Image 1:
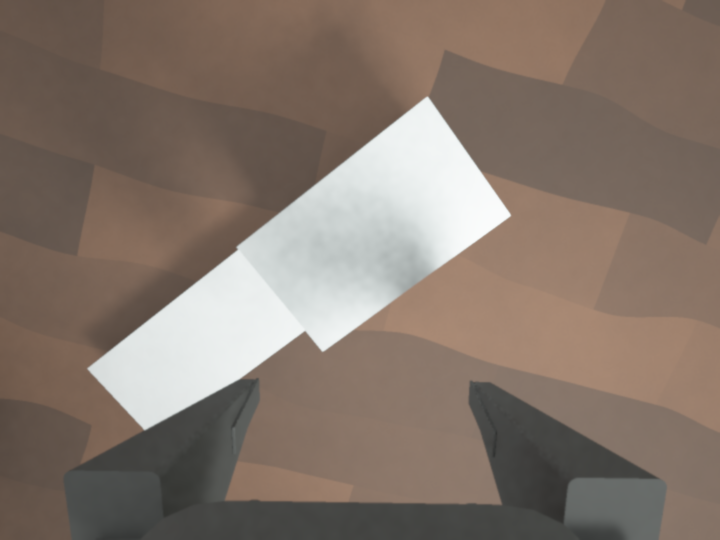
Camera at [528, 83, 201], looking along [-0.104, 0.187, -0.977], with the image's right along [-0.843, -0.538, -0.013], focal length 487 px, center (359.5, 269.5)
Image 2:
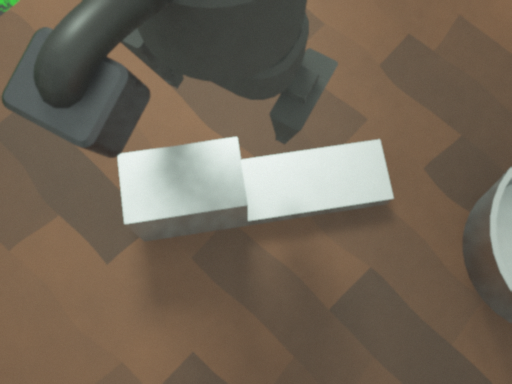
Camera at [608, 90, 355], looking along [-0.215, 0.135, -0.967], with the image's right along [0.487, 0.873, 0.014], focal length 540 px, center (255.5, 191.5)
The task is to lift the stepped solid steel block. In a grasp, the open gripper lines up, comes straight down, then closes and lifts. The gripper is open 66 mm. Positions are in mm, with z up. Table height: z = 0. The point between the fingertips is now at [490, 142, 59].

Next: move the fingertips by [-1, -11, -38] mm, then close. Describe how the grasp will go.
It slips out of the fingers as they lift.
